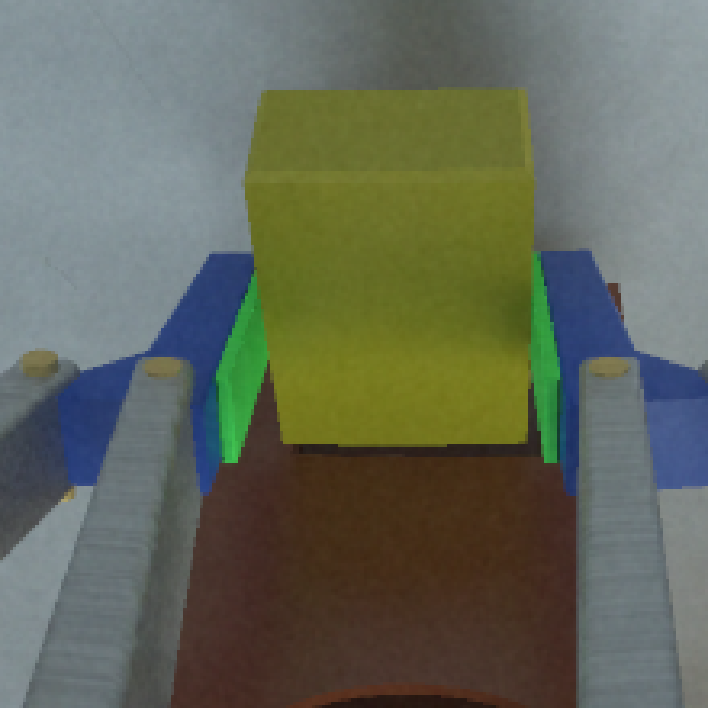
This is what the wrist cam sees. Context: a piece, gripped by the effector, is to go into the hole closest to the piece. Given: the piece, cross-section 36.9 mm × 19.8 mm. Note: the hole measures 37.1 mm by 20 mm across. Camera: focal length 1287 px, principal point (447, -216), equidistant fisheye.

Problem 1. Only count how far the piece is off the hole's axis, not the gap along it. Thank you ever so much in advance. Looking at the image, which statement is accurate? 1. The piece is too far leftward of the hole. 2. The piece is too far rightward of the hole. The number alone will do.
1
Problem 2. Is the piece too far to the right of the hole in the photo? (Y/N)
N
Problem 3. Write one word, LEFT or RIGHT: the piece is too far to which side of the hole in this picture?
LEFT
